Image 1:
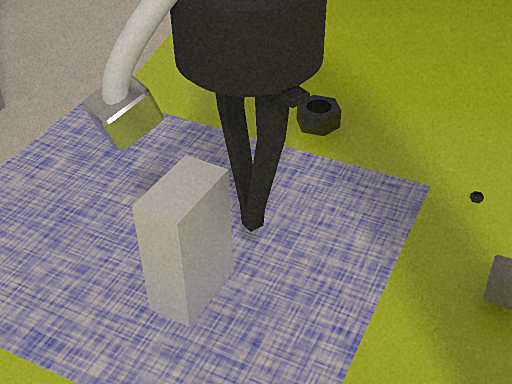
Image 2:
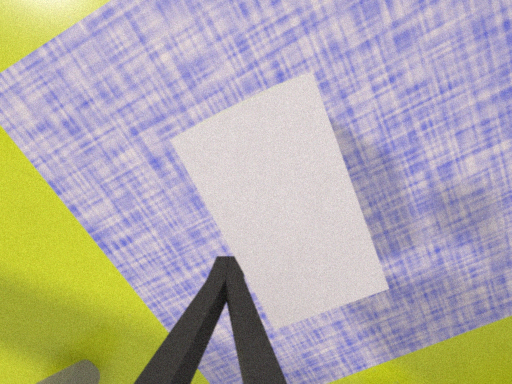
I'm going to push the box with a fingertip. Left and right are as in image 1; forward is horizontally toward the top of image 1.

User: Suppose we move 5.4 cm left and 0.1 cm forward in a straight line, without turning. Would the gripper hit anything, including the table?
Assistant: Yes
